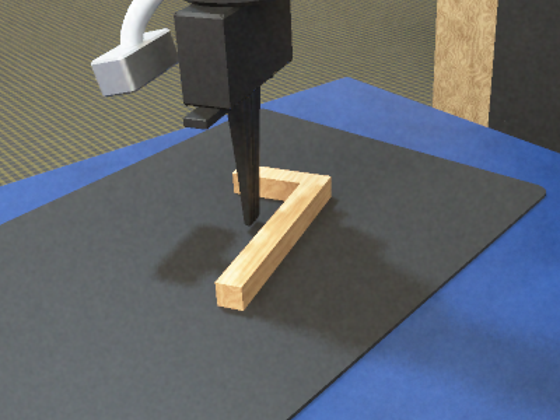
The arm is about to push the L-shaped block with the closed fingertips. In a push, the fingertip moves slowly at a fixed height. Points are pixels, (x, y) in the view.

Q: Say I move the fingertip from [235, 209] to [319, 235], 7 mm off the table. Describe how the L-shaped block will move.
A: It slides along with almost no turn.
